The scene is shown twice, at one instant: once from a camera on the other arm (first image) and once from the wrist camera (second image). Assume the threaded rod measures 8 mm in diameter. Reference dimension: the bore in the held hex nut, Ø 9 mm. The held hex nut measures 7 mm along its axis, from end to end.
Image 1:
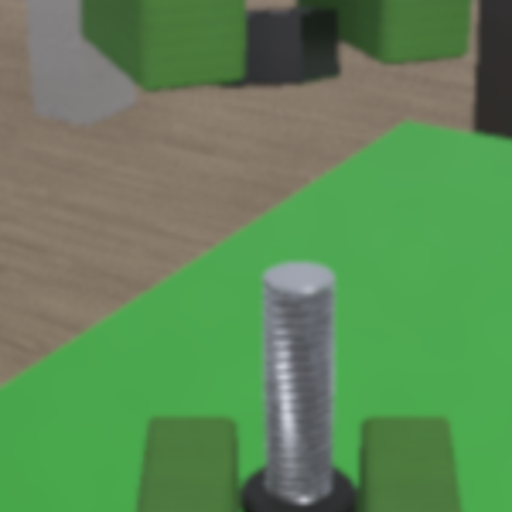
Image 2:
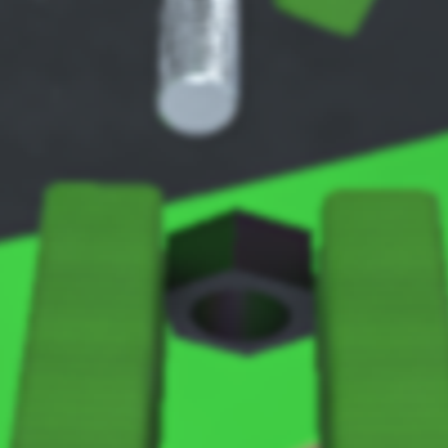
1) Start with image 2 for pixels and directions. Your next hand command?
Tilt the held hex nut's back end 9° toward the camera, pivoting on its leading end. Shift the held hex nut 4.8 mm left and 2.9 mm away from the camera. Then push it straight on.
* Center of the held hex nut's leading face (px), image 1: (265, 80)
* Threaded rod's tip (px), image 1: (298, 275)
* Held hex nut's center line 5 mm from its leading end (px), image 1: (263, 29)
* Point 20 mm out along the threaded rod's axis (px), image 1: (298, 95)
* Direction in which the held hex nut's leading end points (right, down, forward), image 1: [0.04, 0.99, 0.14]
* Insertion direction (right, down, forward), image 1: [0.00, 0.96, 0.28]
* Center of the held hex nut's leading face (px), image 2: (243, 252)
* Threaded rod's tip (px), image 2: (196, 106)
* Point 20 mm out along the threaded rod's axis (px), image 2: (189, 250)
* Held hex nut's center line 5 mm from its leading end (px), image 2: (241, 298)
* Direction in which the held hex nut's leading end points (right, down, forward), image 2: [0.01, -0.67, 0.75]
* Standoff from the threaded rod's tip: 22.7 mm
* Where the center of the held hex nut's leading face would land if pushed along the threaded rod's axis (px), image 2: (245, 86)
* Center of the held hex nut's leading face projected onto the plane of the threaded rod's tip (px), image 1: (267, 293)
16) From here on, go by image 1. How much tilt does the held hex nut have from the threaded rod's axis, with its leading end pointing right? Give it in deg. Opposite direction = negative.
+2
